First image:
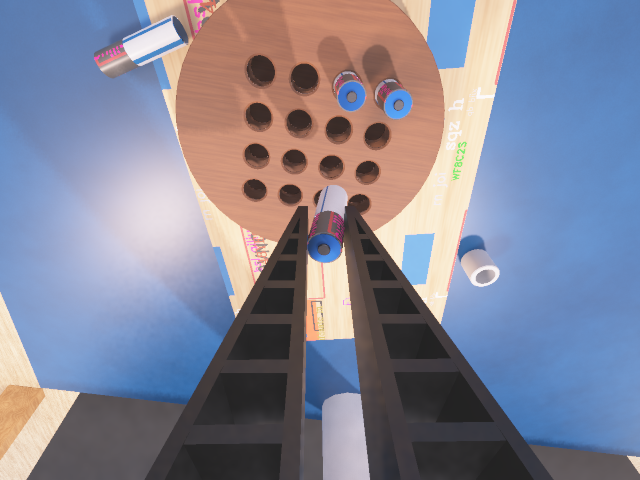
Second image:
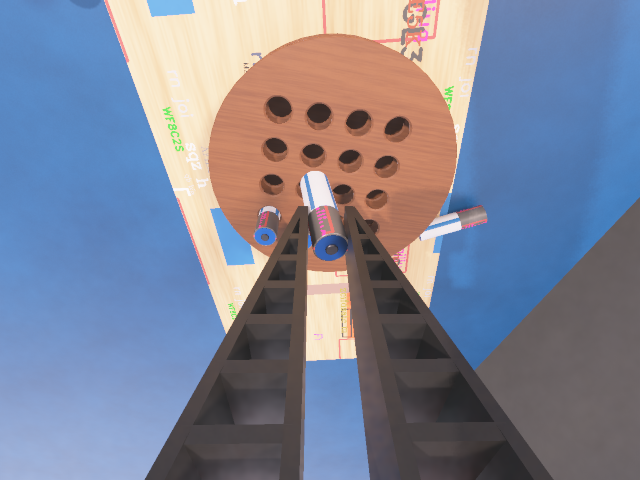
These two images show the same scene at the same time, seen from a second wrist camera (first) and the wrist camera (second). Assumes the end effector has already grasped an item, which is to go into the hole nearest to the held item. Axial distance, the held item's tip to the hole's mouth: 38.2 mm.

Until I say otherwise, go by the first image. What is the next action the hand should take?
Swing the item's tail end 7° to the right and 6° further from the camera, pivoting on its leading end. Move the item 1 mm to the right and 1 mm nearer to the camera. Then slide it straight in.
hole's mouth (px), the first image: (331, 167)
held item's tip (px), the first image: (333, 197)
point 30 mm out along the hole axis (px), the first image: (334, 189)
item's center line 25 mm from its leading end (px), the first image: (329, 219)
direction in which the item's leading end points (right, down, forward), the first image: [0.11, -0.51, 0.85]
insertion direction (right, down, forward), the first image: [-0.02, -0.58, 0.81]
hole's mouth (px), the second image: (313, 156)
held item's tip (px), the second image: (314, 183)
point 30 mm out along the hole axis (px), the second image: (313, 177)
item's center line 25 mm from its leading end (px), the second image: (321, 211)
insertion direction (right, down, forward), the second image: [-0.02, -0.58, 0.81]
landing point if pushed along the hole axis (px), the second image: (314, 155)
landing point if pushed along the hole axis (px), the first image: (330, 168)
